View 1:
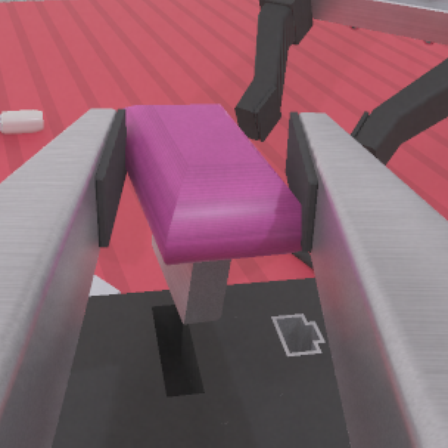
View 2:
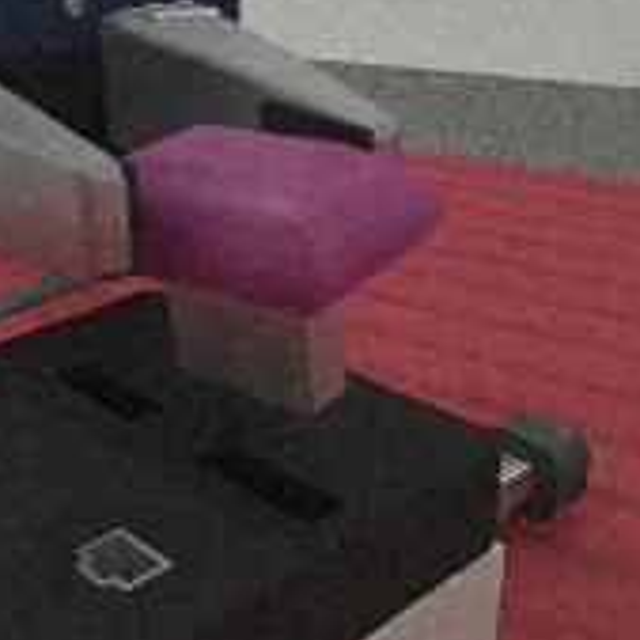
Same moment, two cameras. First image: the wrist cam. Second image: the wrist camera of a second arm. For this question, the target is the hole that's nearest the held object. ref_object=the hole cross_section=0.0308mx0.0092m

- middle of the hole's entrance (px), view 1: (176, 346)
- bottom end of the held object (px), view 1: (182, 280)
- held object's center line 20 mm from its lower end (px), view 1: (192, 211)
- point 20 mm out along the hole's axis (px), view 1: (179, 284)
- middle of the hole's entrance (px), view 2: (267, 480)
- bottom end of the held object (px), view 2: (259, 381)
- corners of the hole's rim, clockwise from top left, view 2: (194, 459), (230, 441), (346, 504), (309, 526)
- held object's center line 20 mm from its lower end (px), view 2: (248, 275)
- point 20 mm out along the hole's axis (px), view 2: (263, 384)
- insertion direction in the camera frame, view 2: [0.05, 0.88, 0.47]
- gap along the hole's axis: 21 mm
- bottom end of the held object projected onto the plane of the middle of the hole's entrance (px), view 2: (263, 482)
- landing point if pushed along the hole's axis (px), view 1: (179, 345)
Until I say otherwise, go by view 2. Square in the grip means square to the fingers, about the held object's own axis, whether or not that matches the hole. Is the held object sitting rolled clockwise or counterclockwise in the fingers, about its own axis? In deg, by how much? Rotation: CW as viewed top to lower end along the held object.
19° counterclockwise
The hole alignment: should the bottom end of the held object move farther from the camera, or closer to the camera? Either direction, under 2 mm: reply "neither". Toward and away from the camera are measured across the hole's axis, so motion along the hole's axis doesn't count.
neither
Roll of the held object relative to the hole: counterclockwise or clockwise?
counterclockwise
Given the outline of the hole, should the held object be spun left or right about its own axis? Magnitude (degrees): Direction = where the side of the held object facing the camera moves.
7° left
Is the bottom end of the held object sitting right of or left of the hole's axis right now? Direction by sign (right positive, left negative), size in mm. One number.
-1
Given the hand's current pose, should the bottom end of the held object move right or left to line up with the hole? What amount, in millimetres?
1 mm right
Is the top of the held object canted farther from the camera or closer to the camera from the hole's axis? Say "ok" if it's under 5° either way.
ok
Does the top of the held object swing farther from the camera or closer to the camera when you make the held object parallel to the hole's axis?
farther
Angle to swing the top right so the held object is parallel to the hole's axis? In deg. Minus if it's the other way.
4
